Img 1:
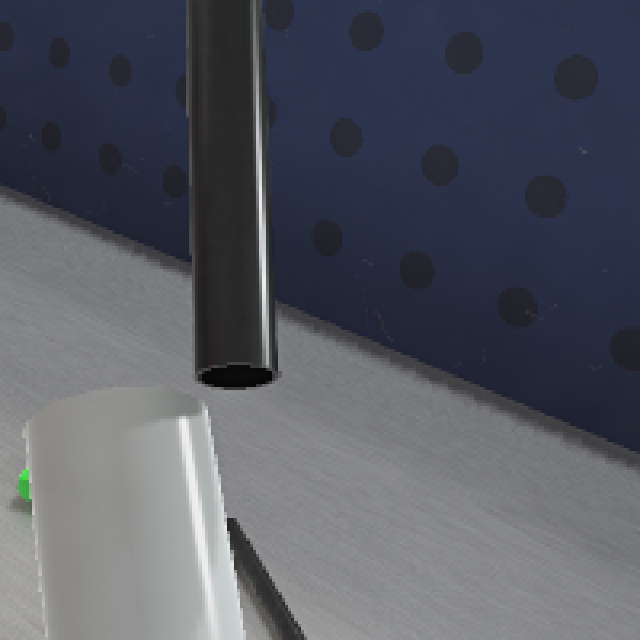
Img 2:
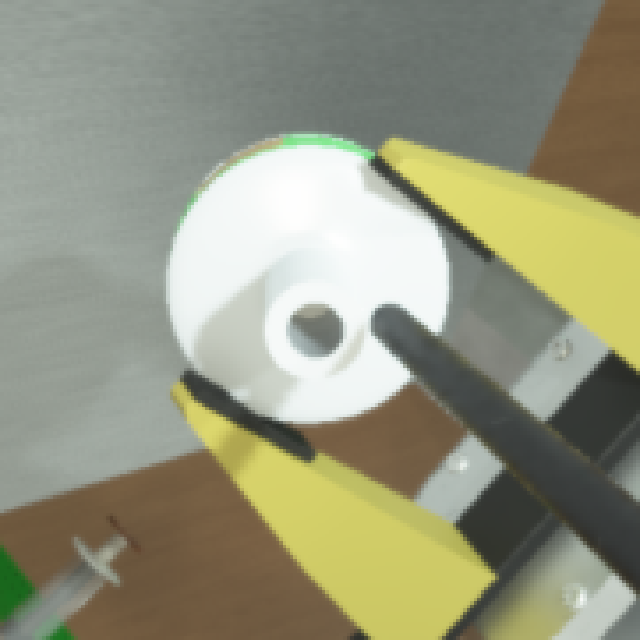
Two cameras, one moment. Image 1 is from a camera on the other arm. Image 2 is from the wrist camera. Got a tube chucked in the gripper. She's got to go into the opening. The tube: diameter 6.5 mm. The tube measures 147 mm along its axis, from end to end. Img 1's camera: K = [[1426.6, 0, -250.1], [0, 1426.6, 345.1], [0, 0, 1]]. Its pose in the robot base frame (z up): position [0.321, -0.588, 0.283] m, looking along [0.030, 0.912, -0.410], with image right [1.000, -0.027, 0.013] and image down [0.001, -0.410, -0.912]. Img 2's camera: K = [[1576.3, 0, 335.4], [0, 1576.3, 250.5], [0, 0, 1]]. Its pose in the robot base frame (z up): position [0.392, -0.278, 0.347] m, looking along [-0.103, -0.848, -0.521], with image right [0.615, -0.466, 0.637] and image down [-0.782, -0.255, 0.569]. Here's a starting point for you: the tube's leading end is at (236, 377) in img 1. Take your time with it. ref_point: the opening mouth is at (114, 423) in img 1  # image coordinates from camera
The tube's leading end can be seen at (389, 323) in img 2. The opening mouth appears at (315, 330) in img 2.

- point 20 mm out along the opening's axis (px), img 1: (87, 220)
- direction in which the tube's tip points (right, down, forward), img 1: [-0.08, 0.94, -0.34]
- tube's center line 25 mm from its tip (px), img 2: (431, 360)
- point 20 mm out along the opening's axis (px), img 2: (321, 362)
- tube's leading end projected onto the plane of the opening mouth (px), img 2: (389, 322)
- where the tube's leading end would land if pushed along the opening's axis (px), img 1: (237, 384)
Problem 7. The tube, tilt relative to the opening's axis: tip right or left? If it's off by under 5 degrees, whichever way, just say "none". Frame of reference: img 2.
left
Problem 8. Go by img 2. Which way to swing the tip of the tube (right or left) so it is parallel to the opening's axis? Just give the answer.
right
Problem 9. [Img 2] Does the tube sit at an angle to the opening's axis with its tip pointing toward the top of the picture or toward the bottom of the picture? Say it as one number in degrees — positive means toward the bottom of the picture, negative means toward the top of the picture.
0
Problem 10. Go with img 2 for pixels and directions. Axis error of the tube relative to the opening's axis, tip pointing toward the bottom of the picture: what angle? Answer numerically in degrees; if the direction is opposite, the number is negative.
0
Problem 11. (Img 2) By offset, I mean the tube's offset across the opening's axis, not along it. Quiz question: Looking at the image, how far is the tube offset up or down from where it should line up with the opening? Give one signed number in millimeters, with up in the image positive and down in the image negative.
+1.2 mm
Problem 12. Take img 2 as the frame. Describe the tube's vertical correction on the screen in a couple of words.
Move it down
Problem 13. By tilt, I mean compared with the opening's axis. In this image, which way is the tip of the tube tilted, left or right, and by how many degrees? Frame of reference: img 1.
Left, 7 degrees
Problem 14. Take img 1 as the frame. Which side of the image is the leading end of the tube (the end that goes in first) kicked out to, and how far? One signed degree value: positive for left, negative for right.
7°
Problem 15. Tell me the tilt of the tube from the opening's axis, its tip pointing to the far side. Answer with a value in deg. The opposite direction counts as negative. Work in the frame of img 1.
+4
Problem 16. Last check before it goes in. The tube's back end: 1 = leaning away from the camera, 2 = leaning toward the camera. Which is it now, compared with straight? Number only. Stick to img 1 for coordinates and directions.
2
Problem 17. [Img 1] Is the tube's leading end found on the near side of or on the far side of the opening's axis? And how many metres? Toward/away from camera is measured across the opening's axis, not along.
0.0050 m to the near side
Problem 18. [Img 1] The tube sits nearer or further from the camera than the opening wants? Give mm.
Nearer, 5.0 mm.
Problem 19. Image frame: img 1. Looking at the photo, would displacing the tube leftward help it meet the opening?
Yes
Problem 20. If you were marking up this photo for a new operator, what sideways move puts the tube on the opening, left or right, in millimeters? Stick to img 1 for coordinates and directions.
Left, 10.1 mm
